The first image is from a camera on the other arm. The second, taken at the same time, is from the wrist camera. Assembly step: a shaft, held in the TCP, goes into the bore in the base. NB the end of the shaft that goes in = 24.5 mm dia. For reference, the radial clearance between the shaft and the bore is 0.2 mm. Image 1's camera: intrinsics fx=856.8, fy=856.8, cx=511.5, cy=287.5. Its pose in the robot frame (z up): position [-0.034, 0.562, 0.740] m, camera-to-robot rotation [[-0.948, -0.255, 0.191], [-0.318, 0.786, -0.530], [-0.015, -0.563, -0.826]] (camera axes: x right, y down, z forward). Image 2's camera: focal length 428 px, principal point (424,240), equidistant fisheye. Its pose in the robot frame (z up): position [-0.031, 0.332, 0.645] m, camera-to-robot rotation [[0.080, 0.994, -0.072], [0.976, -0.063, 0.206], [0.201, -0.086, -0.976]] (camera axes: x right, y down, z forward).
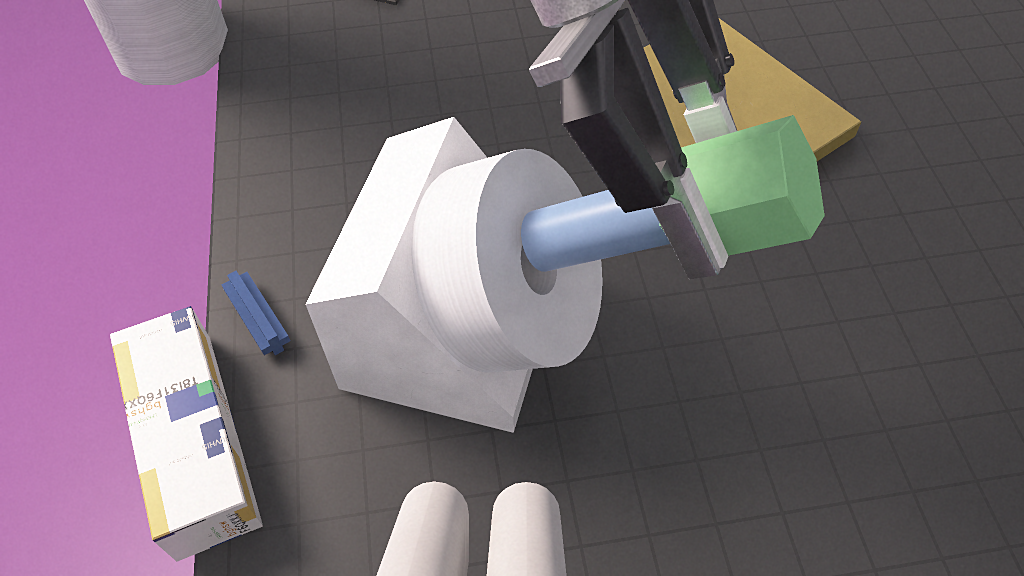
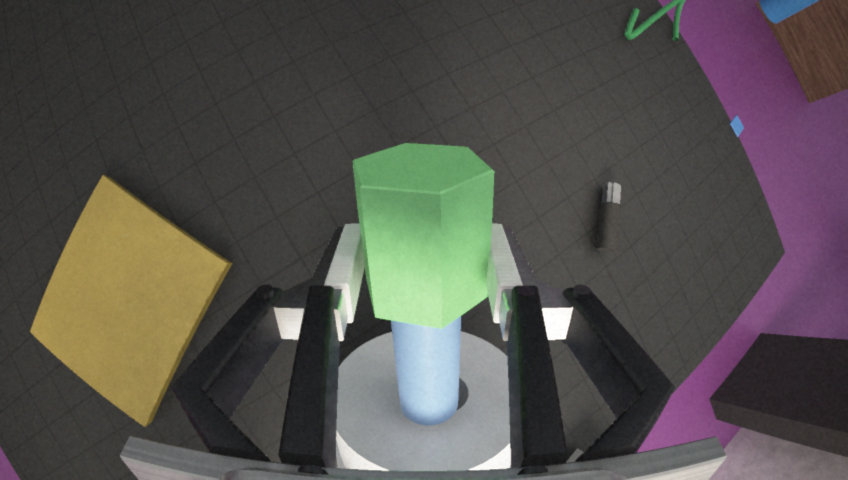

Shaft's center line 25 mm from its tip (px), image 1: (593,227)
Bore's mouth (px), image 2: (440,392)
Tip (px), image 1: (539,241)
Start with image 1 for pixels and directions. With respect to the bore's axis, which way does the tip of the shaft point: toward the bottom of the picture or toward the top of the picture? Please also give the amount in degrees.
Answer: 2° down
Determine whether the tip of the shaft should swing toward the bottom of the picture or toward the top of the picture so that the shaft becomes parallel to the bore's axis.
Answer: Up
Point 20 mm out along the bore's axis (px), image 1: (582,256)
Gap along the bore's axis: 0.18 cm
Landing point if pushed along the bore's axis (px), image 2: (429,404)
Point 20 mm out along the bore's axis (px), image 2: (441,360)
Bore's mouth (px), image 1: (539,263)
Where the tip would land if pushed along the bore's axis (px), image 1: (535,241)
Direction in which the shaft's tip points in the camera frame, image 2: [0.03, 0.86, 0.51]
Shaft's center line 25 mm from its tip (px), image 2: (427,362)
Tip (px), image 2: (429,402)
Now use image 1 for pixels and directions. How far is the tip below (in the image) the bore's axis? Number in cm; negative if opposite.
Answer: -0.87
